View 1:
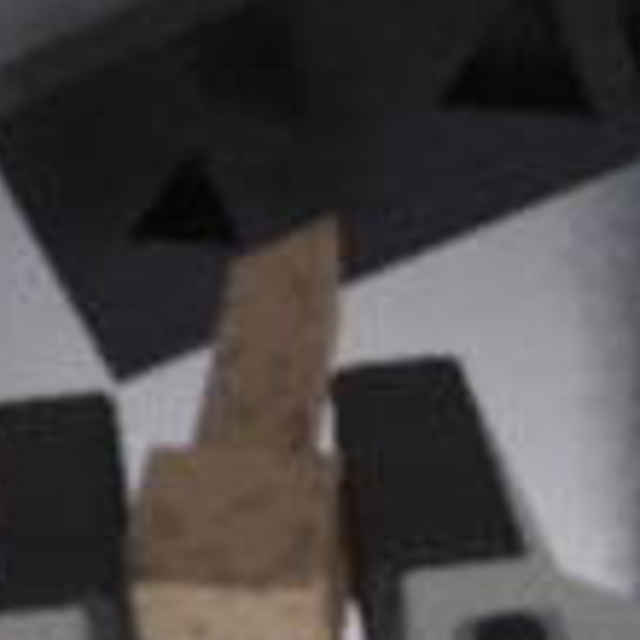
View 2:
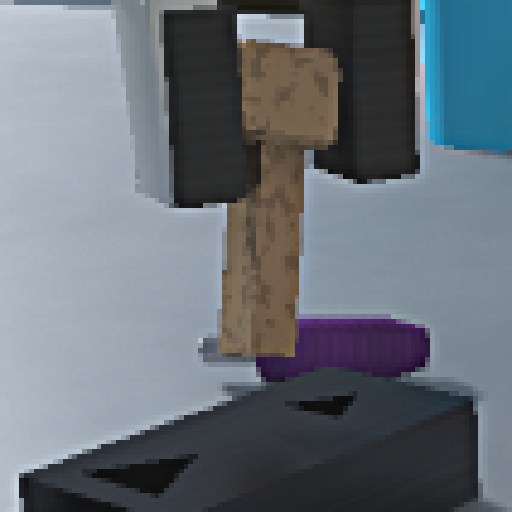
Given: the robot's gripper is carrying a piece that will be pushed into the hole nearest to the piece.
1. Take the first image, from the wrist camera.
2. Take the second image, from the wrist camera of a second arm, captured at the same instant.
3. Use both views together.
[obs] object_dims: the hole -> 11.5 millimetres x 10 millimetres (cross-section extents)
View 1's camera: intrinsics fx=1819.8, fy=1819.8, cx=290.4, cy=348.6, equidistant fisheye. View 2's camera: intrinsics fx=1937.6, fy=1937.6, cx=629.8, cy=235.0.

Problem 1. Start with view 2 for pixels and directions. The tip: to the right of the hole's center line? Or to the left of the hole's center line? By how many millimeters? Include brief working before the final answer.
Tip at (254, 354), hole at (326, 405)
Gap along the axis ≈ 9.0 mm
Pushed straight in, it lands at (258, 414)
Its miss has a component of 69.1 px to the left
Scale that way ≈ 6.98 px/mm
Offset = 69.1 / 6.98 = 9.9 mm
Final answer: Left, 9.9 mm

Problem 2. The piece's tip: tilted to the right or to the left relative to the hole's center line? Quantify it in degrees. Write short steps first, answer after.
Tip at (254, 354)
30 mm back along its center line: (266, 147)
If it were straight, that would be at (241, 149)
The difference has a component of 24.3 px to the right
At about 7.15 px/mm, that's 24.3 / 7.15 = 3.4 mm
Its rear end leans asin(3.4 / 30) = 7° that way, so its tip points to the left
Final answer: Left, 7°

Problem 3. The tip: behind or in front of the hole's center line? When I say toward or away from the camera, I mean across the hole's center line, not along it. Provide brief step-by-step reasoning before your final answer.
View 2: tip at (254, 354), hole at (326, 405)
View 1: tip at (303, 263), hole at (188, 212)
Let g be the gap along the axis, d the offset away from view 2's camera, and s the offset to the right in view 2
s ≈ -9.9 mm
In view 2 it looks 7.9 mm out along the axis: 0.95 g + 0.31 d + 0.01 s = 7.9
In view 1 it looks 5.5 mm out along the axis: 0.4 g + 0.84 d - 0.36 s = 5.5
Solving: g = 9.1 mm, d = -2.0 mm
Final answer: In front

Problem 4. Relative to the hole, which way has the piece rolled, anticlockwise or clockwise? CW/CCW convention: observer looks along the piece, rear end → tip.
Clockwise

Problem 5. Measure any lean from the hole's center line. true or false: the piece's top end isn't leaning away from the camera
false

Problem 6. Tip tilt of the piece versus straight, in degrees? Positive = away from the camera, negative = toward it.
-17°
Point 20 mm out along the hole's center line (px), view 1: (196, 306)
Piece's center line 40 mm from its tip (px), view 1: (237, 601)
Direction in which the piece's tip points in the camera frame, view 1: [0.13, -0.66, 0.74]
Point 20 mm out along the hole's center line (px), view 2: (319, 273)
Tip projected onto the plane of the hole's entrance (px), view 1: (294, 223)
